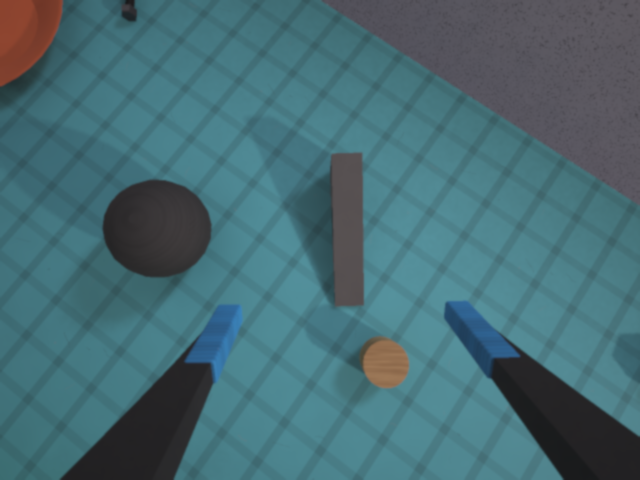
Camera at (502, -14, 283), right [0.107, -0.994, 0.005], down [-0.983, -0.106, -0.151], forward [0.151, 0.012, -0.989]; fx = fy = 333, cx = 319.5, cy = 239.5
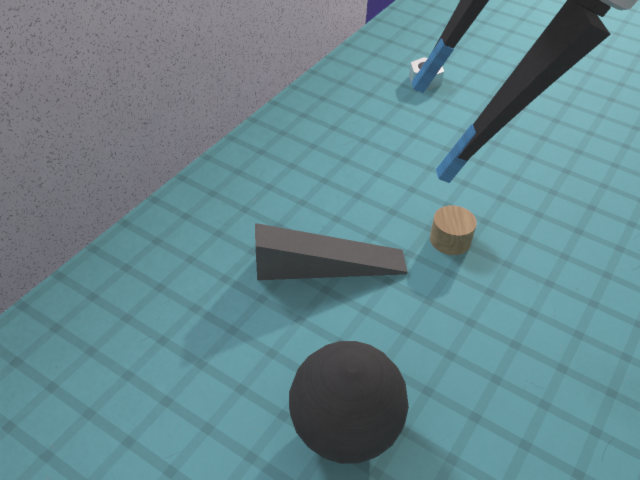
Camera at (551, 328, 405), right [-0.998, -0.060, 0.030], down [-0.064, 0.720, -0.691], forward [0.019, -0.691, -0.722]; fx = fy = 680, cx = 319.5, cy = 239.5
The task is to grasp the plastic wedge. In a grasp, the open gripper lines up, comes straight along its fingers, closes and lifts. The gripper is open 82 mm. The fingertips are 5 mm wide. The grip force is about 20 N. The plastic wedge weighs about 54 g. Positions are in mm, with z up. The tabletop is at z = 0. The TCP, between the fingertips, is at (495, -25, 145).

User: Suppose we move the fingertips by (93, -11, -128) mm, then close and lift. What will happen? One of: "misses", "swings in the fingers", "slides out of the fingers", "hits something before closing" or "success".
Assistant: success

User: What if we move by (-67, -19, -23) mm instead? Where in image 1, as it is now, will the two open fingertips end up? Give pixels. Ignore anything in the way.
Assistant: (274, 467) and (459, 464)

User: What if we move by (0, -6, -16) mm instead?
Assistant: (263, 312) and (444, 309)
